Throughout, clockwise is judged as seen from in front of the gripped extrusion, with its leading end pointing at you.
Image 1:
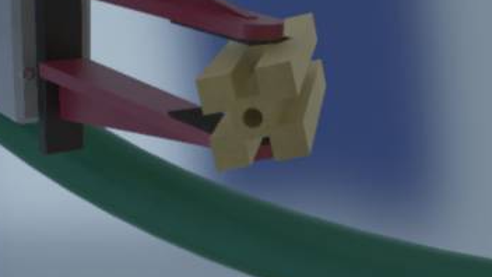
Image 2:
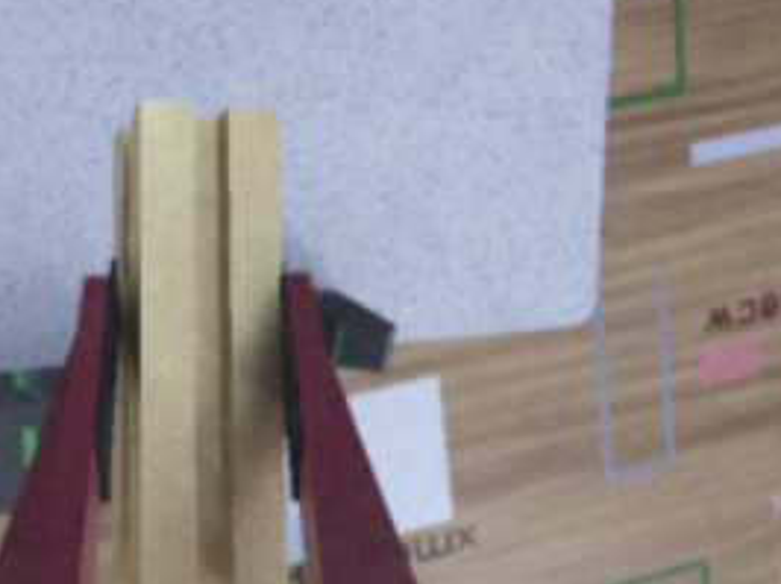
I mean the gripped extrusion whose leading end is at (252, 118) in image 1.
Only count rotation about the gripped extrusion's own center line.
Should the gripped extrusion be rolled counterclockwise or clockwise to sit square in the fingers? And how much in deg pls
Clockwise, 16°
